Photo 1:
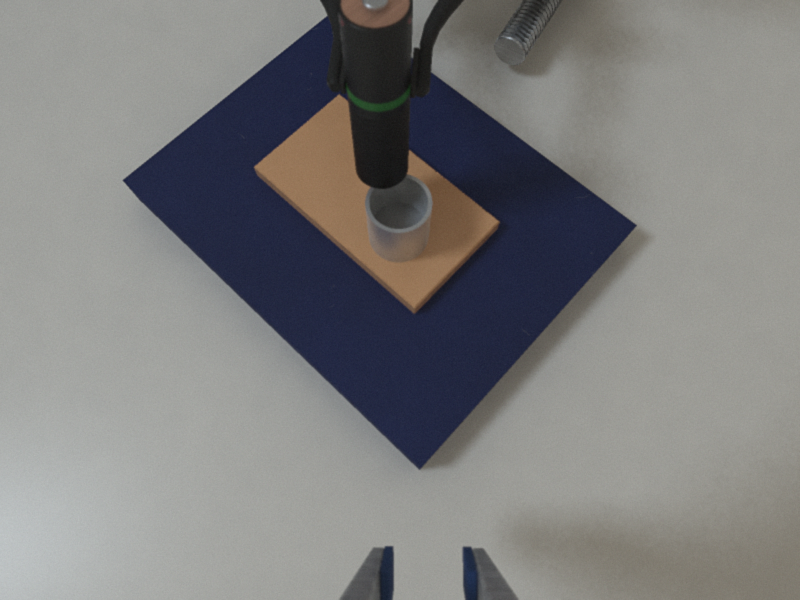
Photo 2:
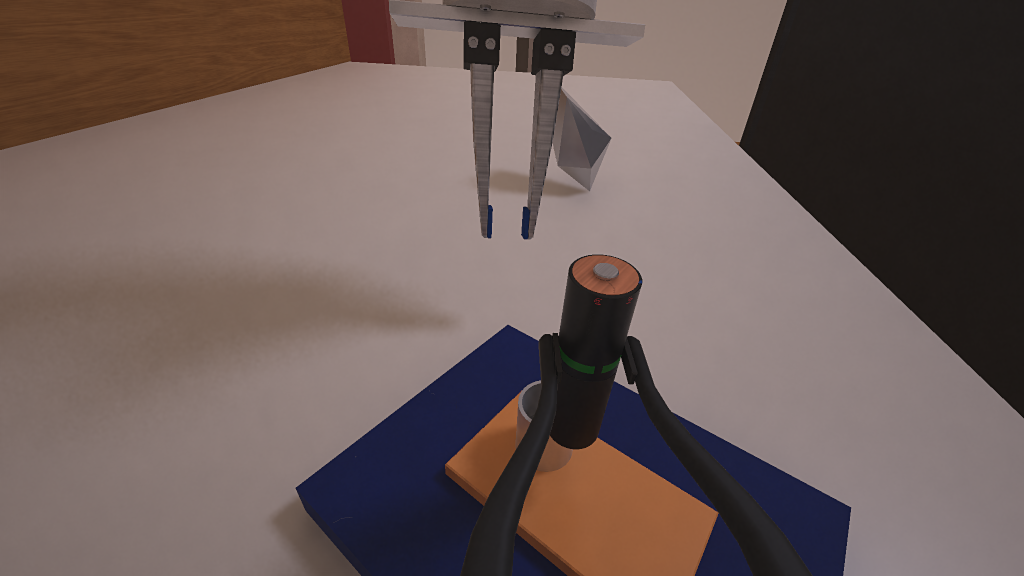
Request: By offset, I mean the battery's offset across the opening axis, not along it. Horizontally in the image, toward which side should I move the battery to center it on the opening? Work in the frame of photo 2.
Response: The left.

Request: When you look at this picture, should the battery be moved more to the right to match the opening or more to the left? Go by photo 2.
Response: left

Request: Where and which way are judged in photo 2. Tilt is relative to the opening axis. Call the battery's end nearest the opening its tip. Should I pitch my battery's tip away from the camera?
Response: No.

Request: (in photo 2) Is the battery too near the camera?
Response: Yes

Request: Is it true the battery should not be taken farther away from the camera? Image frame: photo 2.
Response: No
